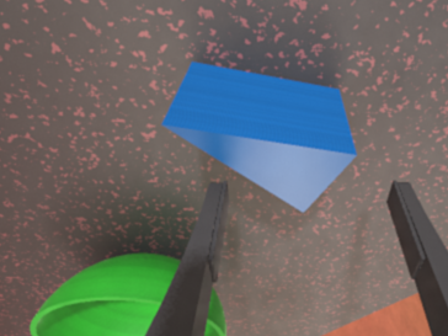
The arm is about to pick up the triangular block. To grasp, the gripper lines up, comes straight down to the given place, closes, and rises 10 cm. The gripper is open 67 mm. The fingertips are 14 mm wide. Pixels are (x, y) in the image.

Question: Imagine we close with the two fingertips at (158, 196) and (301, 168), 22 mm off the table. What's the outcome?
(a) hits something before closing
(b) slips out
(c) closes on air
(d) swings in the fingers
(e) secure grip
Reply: a
